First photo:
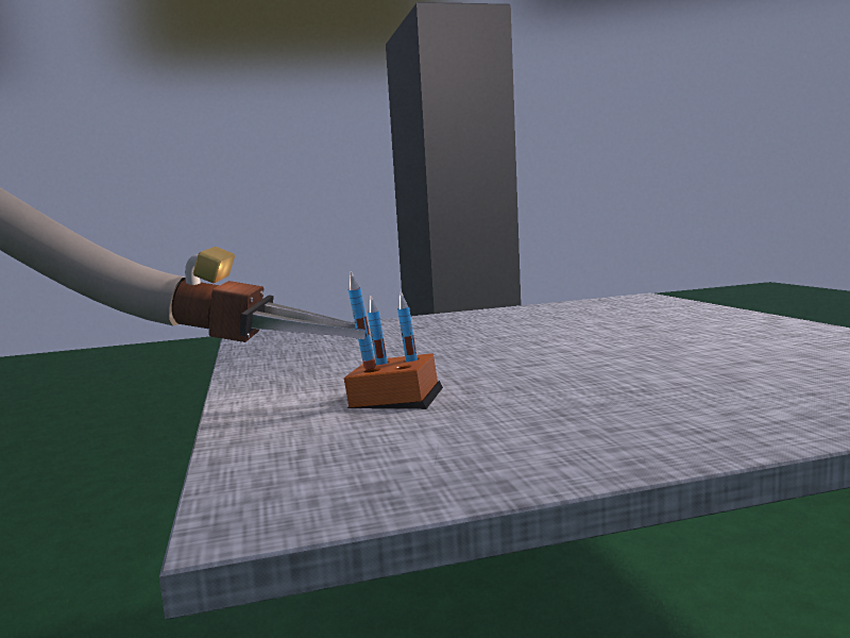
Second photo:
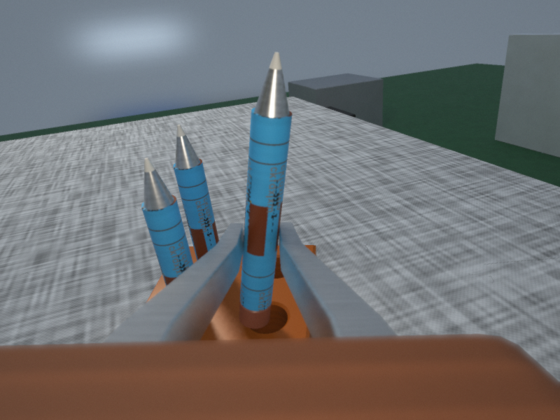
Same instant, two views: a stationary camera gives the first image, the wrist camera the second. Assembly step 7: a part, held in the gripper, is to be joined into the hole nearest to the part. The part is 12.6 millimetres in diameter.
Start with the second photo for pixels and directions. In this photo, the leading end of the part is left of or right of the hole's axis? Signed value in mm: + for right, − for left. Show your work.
Leading end at [254, 318], hole at [268, 316]
Gap along the axis ≈ 2.3 mm
Pushed straight in, it lands at [254, 322]
Its miss has a component of 13.9 px left
Scale that way ≈ 2.42 px/mm
Offset = 13.9 / 2.42 = 5.7 mm
Final answer: -5.7
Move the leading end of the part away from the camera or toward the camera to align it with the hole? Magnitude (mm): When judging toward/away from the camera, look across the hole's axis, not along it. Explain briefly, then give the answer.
The second photo: leading end at [254, 318], hole at [268, 316]
The first photo: leading end at [370, 367], hole at [372, 370]
Let g be the gap along the axis, d the offset away from the second photo's camera, and s the offset to the right in the second photo
s ≈ -5.7 mm
In the second photo it looks 0.1 mm out along the axis: 0.71 g + 0.7 d + 0.02 s = 0.1
In the first photo it looks -1.7 mm across the axis (right is positive): 1.0 d - 0.06 s = -1.7
Solving: g = 2.3 mm, d = -2.0 mm
Final answer: away, 2.0 mm
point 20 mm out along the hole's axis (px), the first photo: [369, 351]
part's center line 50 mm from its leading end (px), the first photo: [360, 322]
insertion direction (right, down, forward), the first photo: [0.15, 0.98, 0.15]
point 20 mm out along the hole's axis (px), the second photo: [262, 279]
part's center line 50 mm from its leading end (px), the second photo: [263, 213]
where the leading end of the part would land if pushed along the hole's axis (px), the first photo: [370, 369]
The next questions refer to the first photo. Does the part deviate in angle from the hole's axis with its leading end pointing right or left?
right
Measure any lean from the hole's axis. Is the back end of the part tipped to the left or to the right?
left
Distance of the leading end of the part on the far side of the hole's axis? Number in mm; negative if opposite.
+5.9
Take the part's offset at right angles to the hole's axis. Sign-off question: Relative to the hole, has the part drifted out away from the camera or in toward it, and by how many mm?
Out away from the camera, 5.9 mm
